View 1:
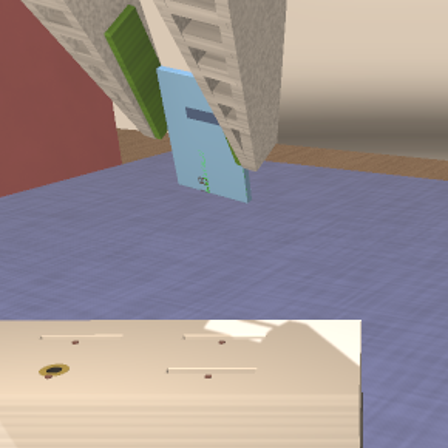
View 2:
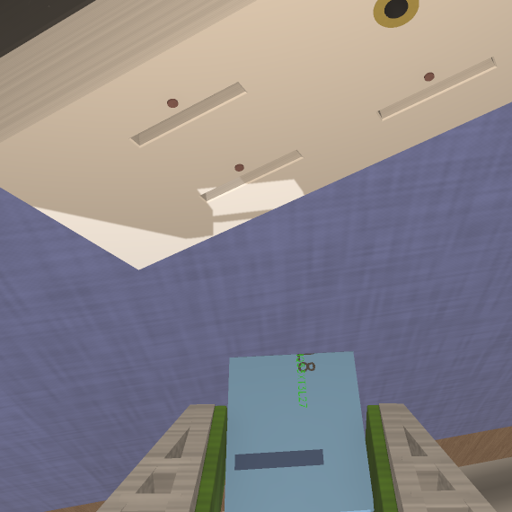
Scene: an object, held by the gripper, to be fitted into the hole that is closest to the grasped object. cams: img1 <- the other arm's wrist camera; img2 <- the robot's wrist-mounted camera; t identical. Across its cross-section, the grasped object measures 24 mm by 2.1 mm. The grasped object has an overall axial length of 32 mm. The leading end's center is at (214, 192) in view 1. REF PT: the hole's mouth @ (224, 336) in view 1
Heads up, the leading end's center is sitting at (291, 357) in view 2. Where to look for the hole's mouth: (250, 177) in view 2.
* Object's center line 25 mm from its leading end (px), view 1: (200, 102)
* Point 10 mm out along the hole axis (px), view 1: (221, 305)
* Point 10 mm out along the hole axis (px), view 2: (256, 213)
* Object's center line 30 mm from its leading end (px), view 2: (299, 506)
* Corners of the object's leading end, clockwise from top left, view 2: (229, 356), (353, 350), (352, 357), (230, 363)
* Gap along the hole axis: 41.2 mm
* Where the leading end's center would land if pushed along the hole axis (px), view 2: (263, 191)
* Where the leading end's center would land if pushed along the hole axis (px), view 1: (228, 329)
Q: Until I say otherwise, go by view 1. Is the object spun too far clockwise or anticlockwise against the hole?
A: clockwise
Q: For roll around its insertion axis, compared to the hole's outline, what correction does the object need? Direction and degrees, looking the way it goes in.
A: Counterclockwise 29°
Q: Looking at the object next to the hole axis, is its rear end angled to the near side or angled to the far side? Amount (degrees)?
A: Near side, 15 degrees
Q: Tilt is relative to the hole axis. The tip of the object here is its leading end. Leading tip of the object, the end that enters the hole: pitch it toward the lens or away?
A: Toward the lens
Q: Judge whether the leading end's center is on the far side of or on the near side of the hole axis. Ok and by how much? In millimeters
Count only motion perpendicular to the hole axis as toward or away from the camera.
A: Far side, 6.0 mm
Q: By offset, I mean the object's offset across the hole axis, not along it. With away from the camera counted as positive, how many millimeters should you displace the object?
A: -6.0 mm
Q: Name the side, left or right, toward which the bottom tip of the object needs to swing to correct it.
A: left
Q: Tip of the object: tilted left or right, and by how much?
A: Right by 3°
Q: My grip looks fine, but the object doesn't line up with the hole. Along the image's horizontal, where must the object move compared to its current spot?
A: To the left of it.
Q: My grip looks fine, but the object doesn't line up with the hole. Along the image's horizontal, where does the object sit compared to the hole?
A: To the right of it.
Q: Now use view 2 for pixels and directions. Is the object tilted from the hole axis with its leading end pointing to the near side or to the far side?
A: Far side
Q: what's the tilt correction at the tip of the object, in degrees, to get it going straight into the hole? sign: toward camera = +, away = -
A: +14°
